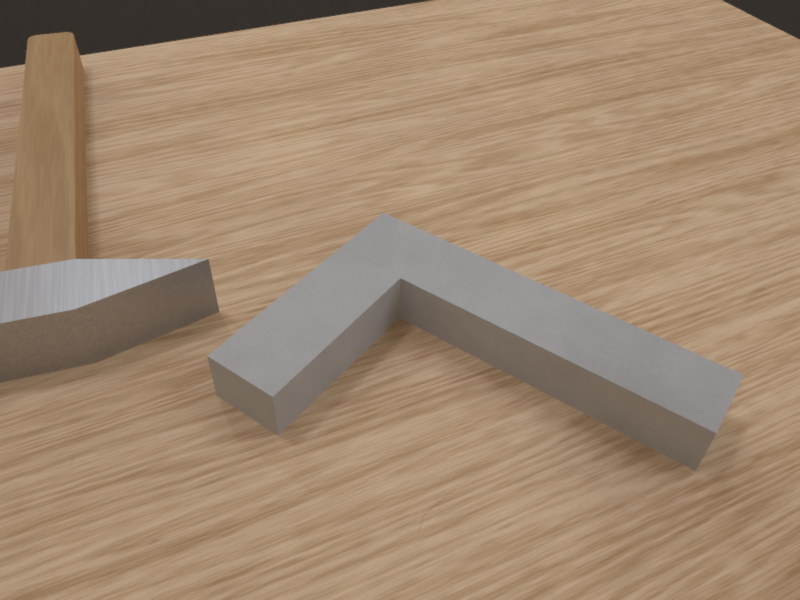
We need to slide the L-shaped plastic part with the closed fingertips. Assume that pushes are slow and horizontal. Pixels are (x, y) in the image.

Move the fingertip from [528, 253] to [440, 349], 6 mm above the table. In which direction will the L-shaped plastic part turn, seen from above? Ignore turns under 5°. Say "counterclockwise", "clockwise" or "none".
none
